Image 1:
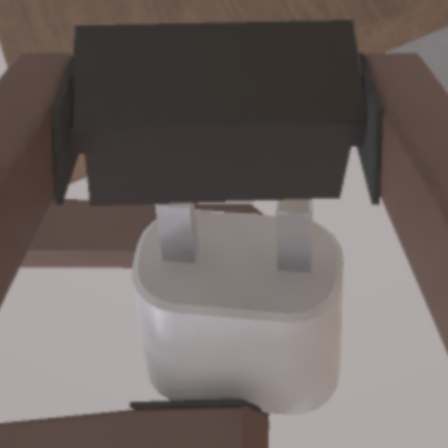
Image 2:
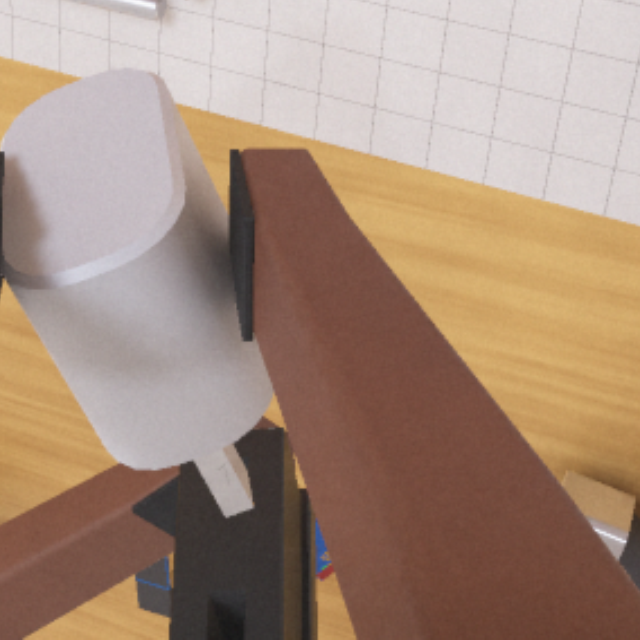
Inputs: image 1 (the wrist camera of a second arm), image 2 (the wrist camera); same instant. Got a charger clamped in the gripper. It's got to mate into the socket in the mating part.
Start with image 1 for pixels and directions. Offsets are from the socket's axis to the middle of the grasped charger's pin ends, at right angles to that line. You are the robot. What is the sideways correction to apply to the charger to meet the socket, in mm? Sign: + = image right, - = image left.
-4.0 mm
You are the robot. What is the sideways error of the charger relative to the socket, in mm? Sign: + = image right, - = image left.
+4.0 mm
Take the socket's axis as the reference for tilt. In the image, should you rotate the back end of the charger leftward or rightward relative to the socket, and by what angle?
Leftward, 5°
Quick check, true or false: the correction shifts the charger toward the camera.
True
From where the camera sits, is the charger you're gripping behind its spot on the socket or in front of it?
Behind
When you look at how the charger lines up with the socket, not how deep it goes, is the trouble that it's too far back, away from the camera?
Yes
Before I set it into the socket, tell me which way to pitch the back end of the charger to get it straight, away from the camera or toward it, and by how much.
Away from the camera by 10°
